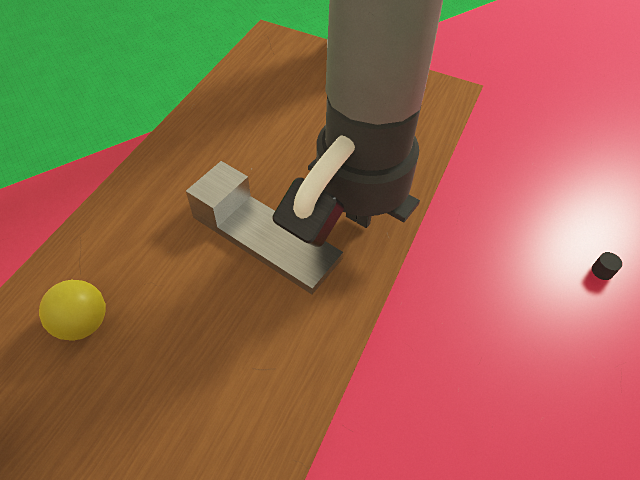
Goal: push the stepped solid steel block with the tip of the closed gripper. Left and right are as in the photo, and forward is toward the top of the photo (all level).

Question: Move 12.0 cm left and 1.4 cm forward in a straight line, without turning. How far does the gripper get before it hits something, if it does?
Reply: About 7.3 cm
